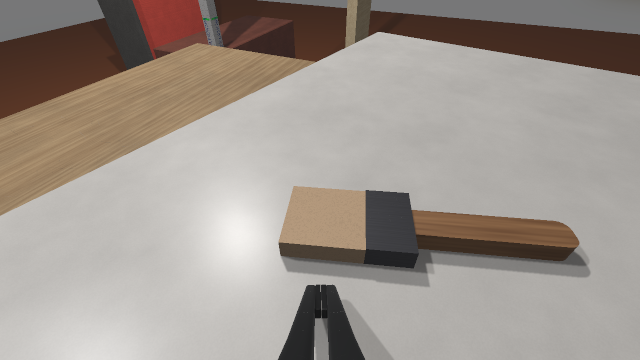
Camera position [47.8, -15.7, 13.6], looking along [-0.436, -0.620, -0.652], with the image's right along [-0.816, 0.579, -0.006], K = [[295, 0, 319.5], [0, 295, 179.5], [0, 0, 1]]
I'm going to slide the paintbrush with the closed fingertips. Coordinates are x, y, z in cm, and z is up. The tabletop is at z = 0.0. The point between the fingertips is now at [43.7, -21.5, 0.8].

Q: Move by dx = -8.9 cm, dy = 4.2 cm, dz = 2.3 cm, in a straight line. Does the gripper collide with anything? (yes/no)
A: no

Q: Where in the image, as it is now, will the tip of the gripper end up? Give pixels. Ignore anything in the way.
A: [532, 227]
